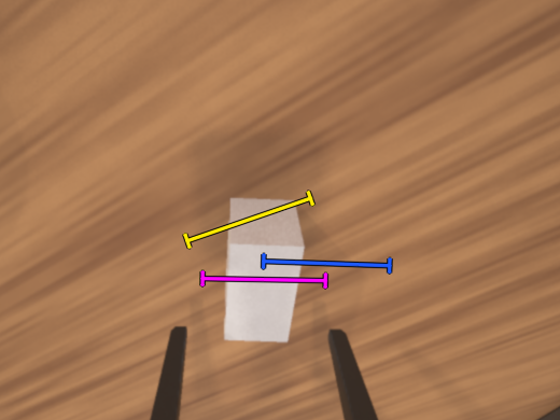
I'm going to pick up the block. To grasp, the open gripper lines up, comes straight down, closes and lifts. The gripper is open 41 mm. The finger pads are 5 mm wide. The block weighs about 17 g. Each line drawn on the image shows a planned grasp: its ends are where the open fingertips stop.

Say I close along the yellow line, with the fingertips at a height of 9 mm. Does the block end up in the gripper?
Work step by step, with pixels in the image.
Open fingertips: (187, 240) and (310, 198)
Way in: clear.
The fingers overlap it by 14 mm from their tips.
They meet a corner or a slope.
That's too steep for friction to hold.
Answer: No
